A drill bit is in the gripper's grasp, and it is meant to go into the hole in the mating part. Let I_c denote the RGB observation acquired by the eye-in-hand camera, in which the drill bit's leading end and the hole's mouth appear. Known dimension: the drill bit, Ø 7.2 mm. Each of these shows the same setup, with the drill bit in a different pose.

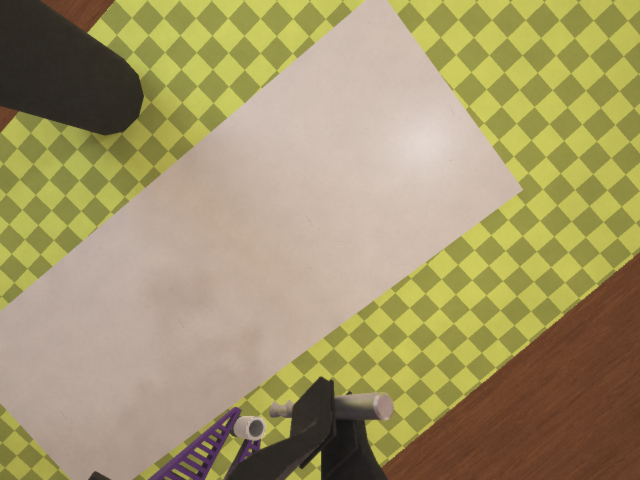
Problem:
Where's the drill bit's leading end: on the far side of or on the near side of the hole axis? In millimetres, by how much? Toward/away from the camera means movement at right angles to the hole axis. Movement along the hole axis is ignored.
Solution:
4 mm to the far side
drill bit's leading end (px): [273, 409]
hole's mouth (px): [256, 428]
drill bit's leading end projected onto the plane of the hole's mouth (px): [265, 409]

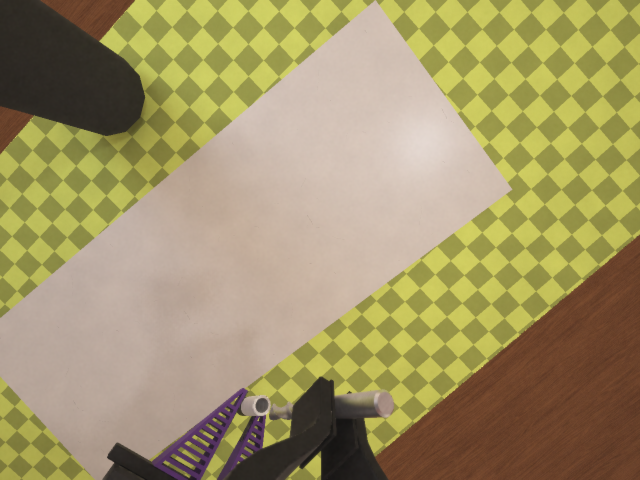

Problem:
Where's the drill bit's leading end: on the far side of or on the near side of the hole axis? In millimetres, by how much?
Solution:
3 mm to the near side
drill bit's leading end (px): [272, 411]
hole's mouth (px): [262, 405]
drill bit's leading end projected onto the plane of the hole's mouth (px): [257, 412]

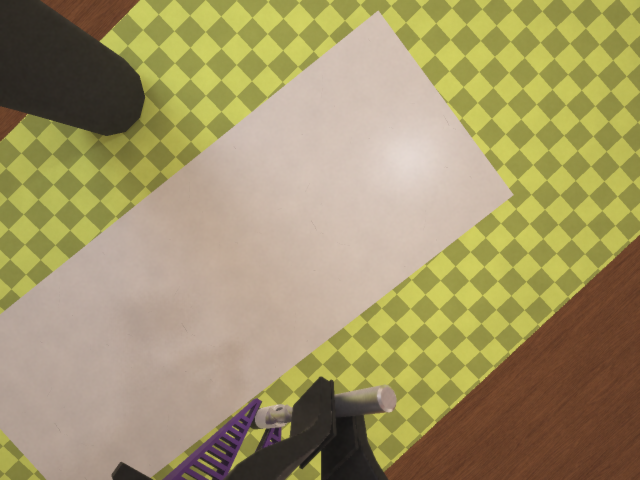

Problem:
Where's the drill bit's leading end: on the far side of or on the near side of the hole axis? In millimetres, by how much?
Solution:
9 mm to the near side
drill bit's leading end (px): [269, 416]
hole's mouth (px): [280, 415]
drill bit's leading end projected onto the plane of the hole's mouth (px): [263, 416]

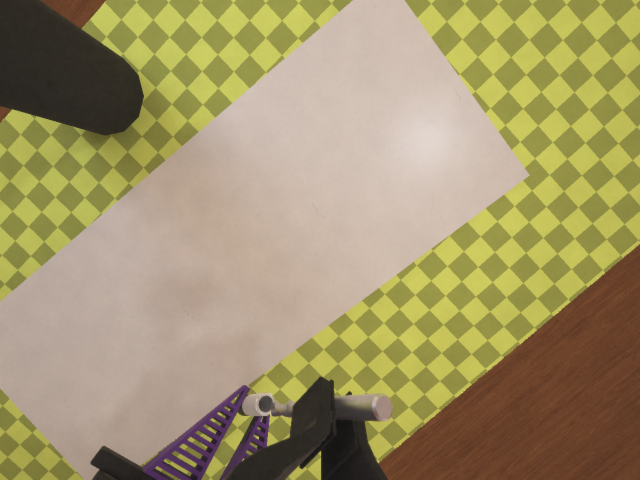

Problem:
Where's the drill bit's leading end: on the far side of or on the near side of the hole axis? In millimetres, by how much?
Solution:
4 mm to the far side
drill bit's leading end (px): [274, 408]
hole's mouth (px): [265, 404]
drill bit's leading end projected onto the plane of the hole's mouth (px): [273, 408]

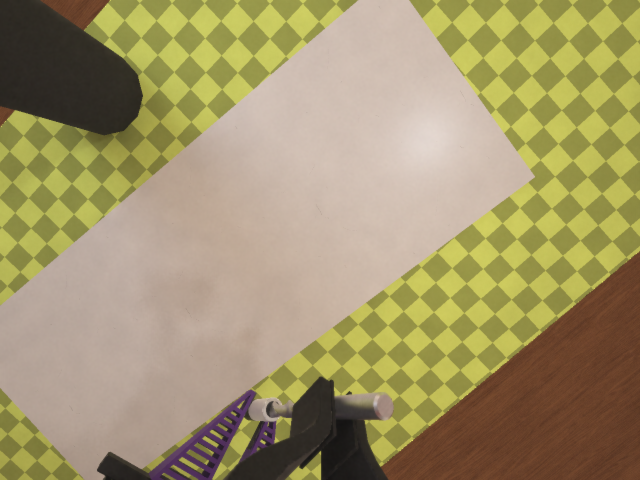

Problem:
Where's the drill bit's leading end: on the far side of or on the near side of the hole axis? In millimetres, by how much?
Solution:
0 mm
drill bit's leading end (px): [273, 409]
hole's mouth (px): [273, 409]
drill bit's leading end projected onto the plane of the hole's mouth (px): [273, 409]

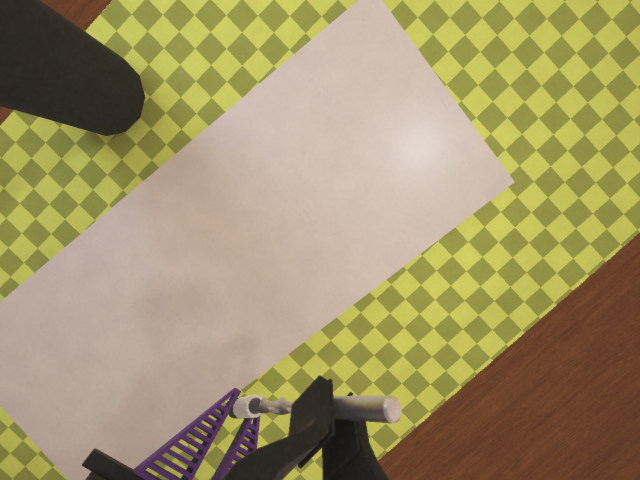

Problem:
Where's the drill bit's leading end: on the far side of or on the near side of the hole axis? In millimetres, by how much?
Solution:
0 mm
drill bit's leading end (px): [262, 404]
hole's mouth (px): [255, 405]
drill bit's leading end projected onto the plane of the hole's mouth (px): [255, 405]

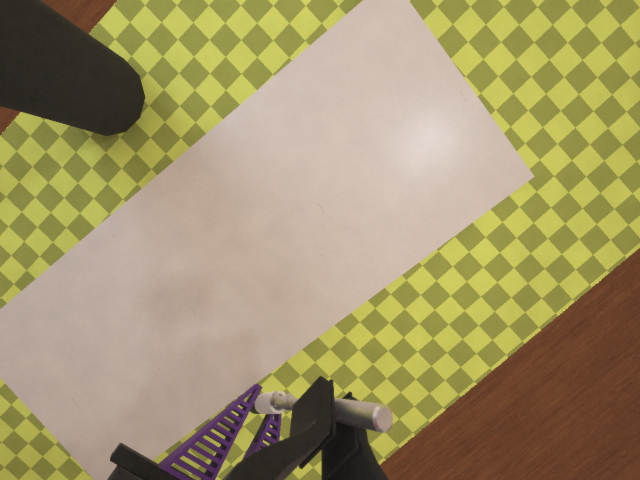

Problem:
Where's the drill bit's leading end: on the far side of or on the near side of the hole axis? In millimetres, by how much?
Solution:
3 mm to the near side
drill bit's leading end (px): [274, 398]
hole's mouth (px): [279, 402]
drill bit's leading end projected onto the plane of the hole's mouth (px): [272, 398]

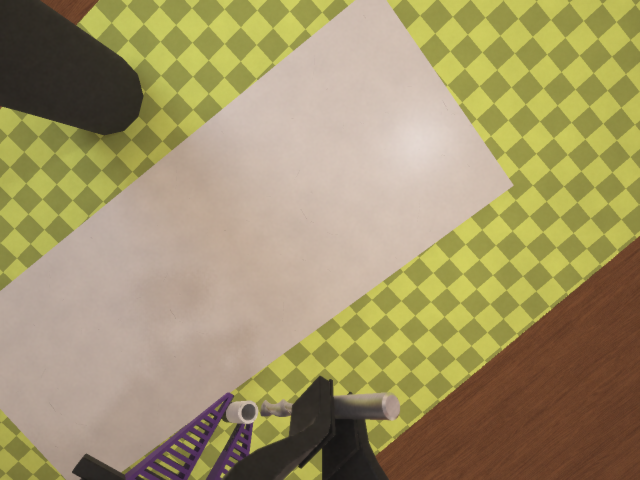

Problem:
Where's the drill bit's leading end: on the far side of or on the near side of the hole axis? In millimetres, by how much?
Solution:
3 mm to the far side
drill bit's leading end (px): [263, 408]
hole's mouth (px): [248, 412]
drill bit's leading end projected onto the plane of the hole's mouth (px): [255, 408]
